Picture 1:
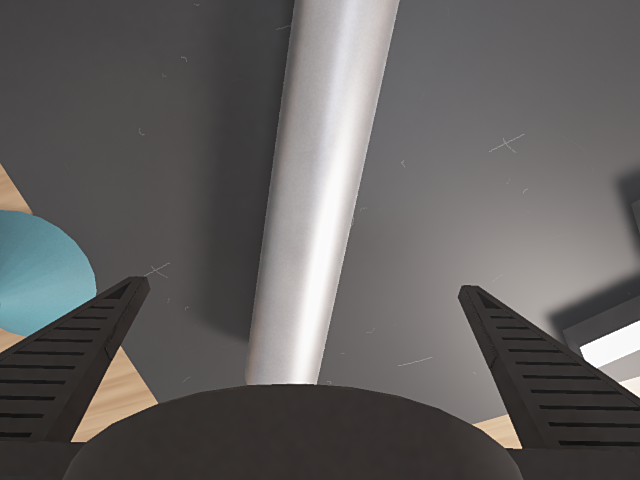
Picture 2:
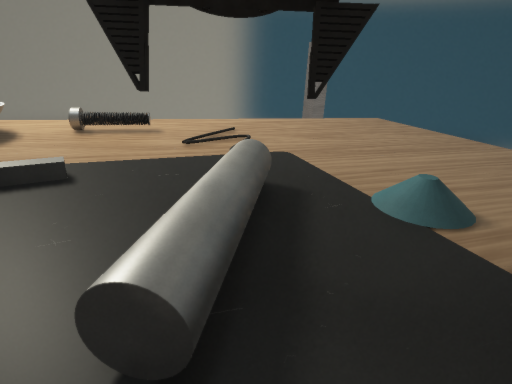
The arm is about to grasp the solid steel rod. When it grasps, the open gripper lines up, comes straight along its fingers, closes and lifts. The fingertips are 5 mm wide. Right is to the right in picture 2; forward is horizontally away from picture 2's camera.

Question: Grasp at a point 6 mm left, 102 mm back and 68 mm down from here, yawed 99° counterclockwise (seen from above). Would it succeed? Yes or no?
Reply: No
